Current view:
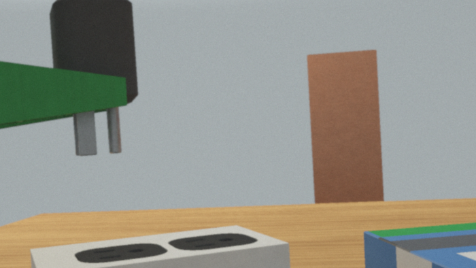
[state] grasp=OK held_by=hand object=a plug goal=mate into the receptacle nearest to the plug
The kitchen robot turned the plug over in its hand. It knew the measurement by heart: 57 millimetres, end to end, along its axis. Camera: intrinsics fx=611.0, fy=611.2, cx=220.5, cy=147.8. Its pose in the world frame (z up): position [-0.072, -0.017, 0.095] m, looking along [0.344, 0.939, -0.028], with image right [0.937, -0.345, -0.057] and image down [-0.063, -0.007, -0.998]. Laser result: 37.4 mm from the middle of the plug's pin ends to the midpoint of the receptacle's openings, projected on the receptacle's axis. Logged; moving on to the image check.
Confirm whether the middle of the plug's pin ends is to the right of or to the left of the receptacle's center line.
left

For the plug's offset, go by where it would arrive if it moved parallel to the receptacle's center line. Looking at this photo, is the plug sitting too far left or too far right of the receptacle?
It's sitting too far left.

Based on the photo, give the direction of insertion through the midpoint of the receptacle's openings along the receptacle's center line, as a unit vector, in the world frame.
[0.00, 0.00, -1.00]

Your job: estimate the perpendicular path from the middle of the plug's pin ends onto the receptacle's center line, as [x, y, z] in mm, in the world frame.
[5.1, -2.7, 0.0]

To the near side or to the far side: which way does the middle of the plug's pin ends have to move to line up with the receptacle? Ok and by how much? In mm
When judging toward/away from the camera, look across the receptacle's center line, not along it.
near side, 1.9 mm

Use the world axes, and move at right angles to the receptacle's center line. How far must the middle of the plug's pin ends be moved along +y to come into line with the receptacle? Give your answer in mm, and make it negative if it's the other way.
-2.7

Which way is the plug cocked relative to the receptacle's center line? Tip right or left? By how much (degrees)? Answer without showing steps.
right, 0.3 degrees

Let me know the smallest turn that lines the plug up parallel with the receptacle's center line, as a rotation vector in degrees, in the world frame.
[1, 0, 0]

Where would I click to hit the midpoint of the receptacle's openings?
(120, 252)

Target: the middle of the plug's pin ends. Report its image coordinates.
(100, 154)

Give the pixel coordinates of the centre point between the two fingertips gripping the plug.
(117, 95)

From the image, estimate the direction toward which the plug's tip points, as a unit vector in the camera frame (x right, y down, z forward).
[0.07, 1.00, 0.02]

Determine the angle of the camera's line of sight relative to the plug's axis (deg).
89.1 degrees

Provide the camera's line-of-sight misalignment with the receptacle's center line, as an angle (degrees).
79.4 degrees

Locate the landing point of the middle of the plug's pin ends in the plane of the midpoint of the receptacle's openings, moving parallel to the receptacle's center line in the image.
(106, 252)
